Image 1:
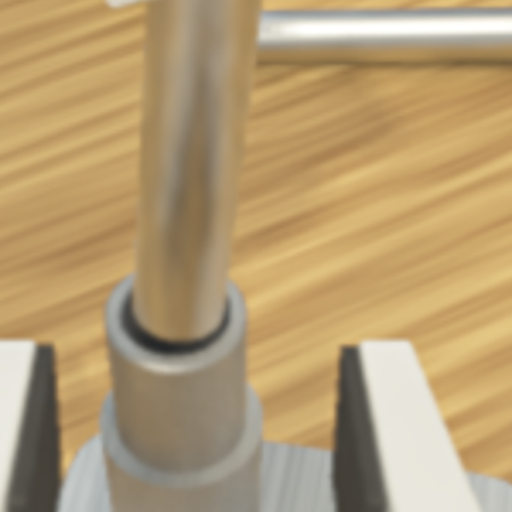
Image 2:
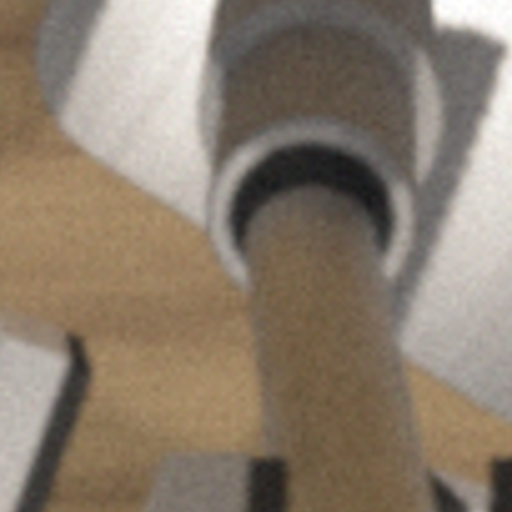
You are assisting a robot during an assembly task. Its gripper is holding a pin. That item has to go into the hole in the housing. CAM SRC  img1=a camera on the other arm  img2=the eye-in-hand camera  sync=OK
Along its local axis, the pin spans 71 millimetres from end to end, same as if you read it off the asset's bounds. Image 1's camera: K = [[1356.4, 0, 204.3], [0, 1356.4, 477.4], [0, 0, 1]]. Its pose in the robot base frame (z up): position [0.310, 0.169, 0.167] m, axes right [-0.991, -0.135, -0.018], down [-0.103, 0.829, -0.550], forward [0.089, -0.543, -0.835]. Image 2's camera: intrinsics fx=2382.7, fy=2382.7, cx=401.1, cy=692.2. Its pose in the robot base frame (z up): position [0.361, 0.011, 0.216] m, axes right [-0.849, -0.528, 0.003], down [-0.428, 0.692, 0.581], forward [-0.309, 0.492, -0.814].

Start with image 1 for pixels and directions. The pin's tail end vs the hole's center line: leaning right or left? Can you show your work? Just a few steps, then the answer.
Leading end at [178, 305]
30 mm back along its center line: [198, 71]
If it were straight, that would be at [167, 79]
The difference has a component of 31.8 px right
At about 11.46 px/mm, that's 31.8 / 11.46 = 2.8 mm
Its tail end leans asin(2.8 / 30) = 5° that way, so its leading end points left
So: Right
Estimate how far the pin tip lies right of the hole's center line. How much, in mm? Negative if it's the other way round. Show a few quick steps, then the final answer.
Leading end at [178, 305], hole at [175, 312]
Gap along the axis ≈ 2.3 mm
Pushed straight in, it lands at [179, 319]
Its miss has a component of 3.7 px right
Scale that way ≈ 9.34 px/mm
Offset = 3.7 / 9.34 = 0.4 mm
So: 0.4
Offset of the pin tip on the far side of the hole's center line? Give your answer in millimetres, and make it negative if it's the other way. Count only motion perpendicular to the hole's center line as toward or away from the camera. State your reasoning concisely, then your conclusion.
Image 1: leading end at [178, 305], hole at [175, 312]
Image 2: leading end at [310, 249], hole at [311, 221]
Let g be the gap along the axis, d the offset away from image 1's camera, and s the offset to the right in image 1
s ≈ 0.4 mm
In image 1 it looks 0.7 mm out along the axis: 0.65 g + 0.76 d = 0.7
In image 2 it looks 2.0 mm out along the axis: 0.41 g - 0.87 d + 0.26 s = 2.0
Solving: g = 2.3 mm, d = -1.1 mm
So: -1.1
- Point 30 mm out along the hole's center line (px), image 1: [163, 91]
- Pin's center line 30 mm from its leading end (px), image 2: [344, 457]
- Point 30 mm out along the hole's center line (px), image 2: [298, 423]
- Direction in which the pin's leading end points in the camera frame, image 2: [-0.10, -0.58, 0.81]
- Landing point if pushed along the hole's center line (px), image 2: [311, 235]
